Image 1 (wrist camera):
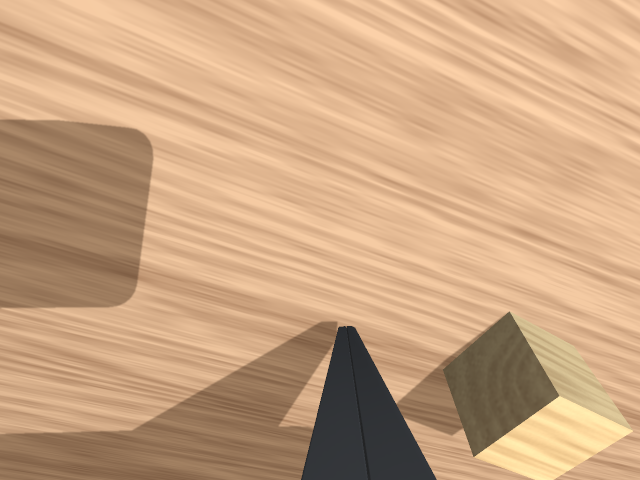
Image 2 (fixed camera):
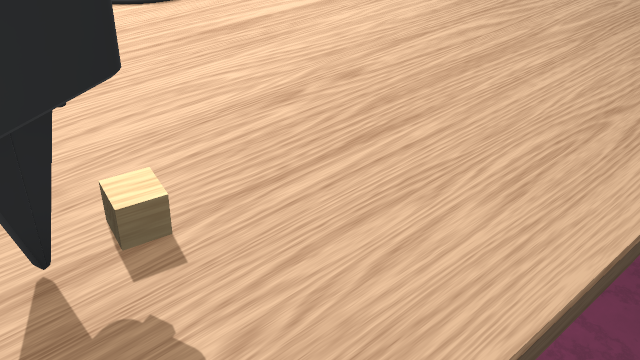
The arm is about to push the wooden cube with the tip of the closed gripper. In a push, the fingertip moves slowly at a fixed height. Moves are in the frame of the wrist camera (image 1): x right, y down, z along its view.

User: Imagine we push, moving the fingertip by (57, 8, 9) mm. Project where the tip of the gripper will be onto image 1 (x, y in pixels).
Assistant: (541, 355)

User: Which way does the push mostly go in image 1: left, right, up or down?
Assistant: right

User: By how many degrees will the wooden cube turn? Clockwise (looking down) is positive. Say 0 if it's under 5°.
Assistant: 47
